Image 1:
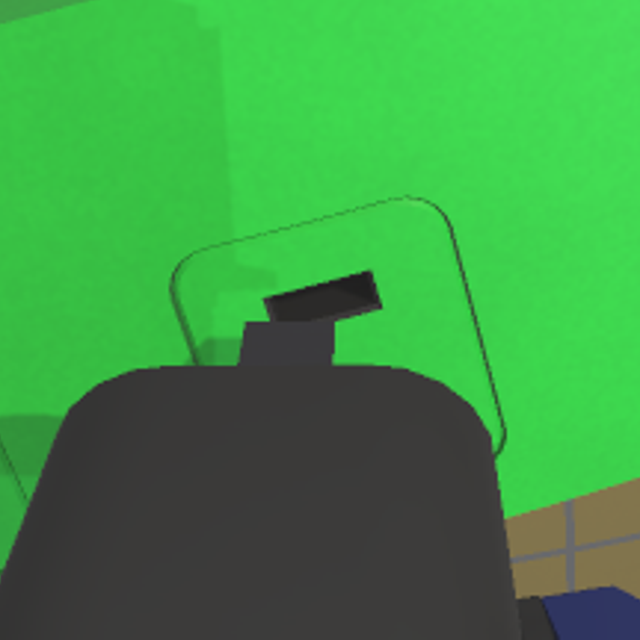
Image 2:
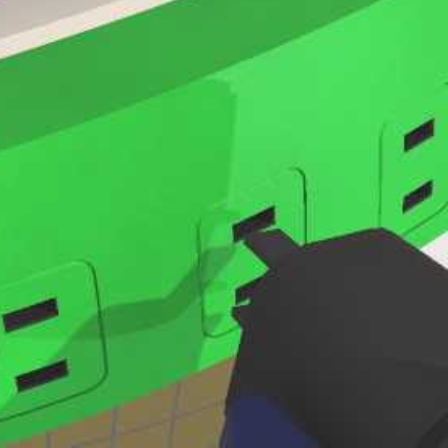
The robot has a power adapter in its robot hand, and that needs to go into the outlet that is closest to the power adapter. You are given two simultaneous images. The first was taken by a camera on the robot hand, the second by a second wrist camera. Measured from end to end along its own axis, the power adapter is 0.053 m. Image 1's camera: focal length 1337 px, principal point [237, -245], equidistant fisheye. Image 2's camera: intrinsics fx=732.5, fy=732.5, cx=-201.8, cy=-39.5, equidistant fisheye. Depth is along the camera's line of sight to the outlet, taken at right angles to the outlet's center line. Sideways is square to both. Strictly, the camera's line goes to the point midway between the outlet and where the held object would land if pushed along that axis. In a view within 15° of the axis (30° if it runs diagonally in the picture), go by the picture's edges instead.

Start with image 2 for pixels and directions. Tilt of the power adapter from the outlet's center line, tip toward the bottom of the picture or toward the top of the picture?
Up

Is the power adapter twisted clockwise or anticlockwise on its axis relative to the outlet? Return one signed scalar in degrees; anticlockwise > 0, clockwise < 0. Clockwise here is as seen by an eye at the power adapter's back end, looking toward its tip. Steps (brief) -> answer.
Across its tip, its midline runs from [246, 310] to [261, 230]
Matched to the outlet, that would run from [255, 307] to [252, 233]
So it's rolled about 13° clockwise
Answer: -13

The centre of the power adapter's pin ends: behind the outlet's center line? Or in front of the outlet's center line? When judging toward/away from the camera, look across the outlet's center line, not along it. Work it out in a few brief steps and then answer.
Image 2: tip at [254, 271], outlet at [255, 256]
Image 1: tip at [293, 401], outlet at [344, 370]
Let g be the gap along the axis, d the offset away from image 2's camera, and s the offset downward in image 2
s ≈ 1.9 mm
In image 2 it looks 1.4 mm out along the axis: 0.72 g + 0.7 d - 0.01 s = 1.4
In image 1 it looks -4.0 mm across the axis (right is positive): 0.69 d - 0.72 s = -4.0
Solving: g = 5.7 mm, d = -3.8 mm
Answer: In front

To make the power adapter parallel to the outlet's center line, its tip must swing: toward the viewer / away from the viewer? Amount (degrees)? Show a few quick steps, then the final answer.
Tip at [254, 271]
30 mm back along its center line: [355, 376]
If it were straight, that would be at [369, 374]
The difference has a component of 8.5 px toward the viewer
At about 3.76 px/mm, that's 8.5 / 3.76 = 2.3 mm
Its back end leans asin(2.3 / 30) = 4° that way, so its tip points away from the viewer
Answer: 4° toward
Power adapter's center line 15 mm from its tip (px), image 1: [281, 522]
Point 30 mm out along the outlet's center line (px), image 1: [380, 627]
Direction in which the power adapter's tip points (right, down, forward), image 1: [0.09, -0.08, 0.99]
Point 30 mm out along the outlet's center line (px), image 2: [365, 350]
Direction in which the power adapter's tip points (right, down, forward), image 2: [0.09, -0.08, 0.99]
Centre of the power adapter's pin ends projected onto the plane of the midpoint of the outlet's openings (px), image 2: [236, 256]
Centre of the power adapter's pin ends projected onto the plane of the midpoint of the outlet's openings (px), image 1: [290, 362]
